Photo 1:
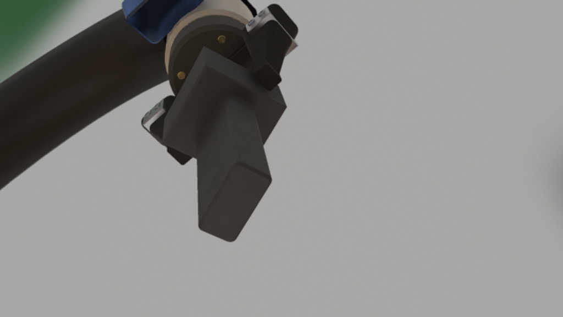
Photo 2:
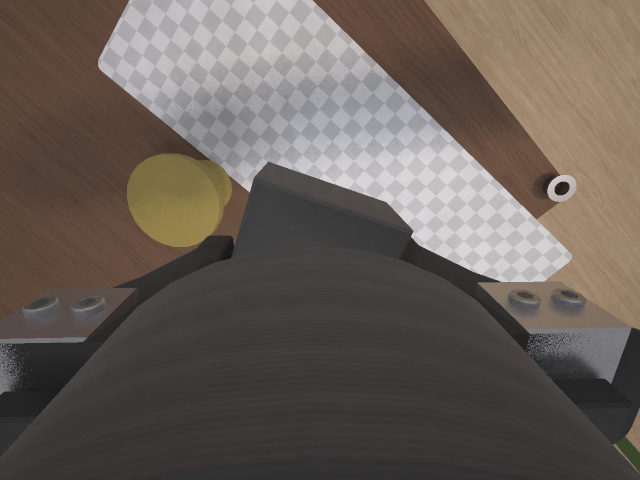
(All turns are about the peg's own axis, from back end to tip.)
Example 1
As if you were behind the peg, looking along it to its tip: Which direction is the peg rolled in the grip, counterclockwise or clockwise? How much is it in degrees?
clockwise, 19°

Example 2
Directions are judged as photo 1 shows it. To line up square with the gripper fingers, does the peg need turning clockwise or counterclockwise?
clockwise
